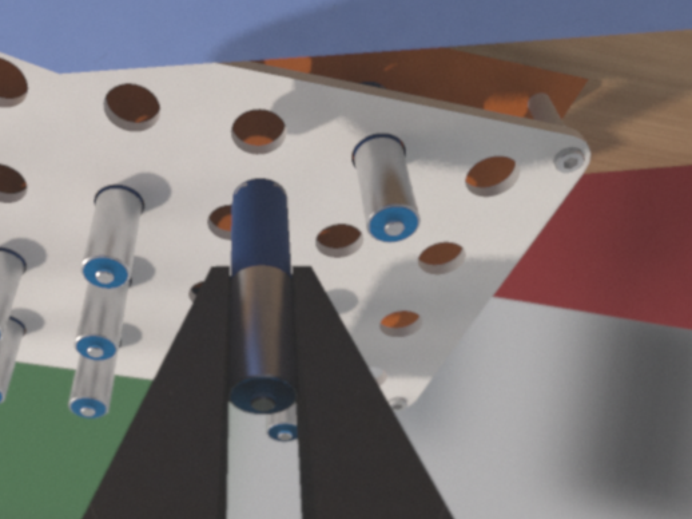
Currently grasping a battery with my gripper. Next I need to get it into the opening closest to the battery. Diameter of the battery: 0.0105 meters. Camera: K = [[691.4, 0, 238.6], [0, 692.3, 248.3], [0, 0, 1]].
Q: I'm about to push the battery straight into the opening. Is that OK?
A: Yes. It's lined up and straight, so guide it straight in.

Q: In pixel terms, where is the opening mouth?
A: (258, 132)

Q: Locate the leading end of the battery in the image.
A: (259, 197)

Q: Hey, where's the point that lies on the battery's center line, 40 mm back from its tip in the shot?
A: (262, 374)

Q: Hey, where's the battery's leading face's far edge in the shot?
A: (260, 217)

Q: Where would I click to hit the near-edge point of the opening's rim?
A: (258, 108)

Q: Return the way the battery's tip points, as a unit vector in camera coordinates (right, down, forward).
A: [0.01, -0.71, 0.71]

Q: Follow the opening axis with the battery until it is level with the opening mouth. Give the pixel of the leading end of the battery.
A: (258, 131)
